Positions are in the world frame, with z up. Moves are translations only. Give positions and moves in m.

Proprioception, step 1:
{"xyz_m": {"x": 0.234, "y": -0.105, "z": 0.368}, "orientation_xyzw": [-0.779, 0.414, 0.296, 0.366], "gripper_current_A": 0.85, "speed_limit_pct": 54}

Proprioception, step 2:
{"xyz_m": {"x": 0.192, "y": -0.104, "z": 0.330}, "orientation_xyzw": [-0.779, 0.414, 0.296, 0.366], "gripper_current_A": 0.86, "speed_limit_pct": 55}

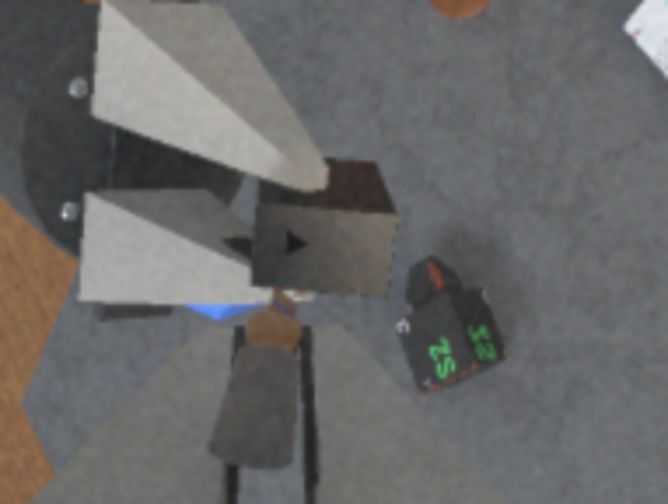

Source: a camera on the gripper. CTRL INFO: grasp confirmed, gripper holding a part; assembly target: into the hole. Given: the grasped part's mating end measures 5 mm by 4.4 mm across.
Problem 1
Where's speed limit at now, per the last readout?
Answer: 55%
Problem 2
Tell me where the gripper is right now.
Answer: {"x": 0.192, "y": -0.104, "z": 0.330}
